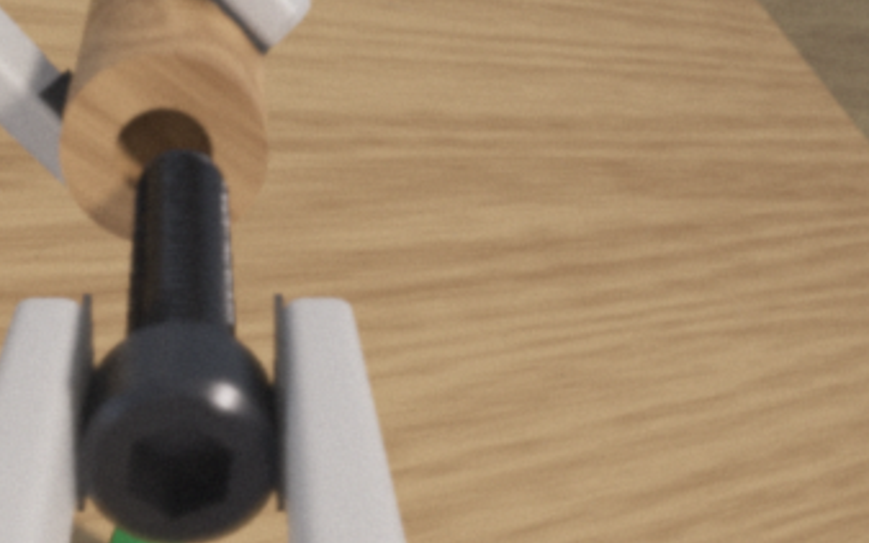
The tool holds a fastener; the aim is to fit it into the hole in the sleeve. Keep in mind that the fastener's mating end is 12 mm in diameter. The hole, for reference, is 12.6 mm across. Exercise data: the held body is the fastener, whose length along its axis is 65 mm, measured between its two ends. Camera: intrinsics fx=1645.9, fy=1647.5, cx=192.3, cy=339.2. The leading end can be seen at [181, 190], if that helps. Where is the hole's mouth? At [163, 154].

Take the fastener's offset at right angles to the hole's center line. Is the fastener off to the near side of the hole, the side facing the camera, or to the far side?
far
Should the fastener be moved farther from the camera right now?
No
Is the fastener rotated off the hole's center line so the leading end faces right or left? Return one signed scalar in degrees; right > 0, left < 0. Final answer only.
-1
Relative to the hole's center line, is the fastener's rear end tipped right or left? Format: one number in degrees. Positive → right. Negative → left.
1
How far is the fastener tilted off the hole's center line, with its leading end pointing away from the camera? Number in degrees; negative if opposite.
2
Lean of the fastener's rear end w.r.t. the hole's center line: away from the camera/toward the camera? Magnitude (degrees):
Toward, 2°
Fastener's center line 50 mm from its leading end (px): [180, 388]
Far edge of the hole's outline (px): [160, 199]
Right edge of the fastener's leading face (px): [227, 193]
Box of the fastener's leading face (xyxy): [136, 148, 227, 232]
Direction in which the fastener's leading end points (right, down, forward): [0.00, -0.47, 0.88]
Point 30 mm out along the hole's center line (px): [154, 266]
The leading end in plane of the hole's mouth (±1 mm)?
Yes
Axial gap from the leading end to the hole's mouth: 0 mm
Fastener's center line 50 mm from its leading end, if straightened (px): [168, 403]
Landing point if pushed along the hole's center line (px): [181, 189]
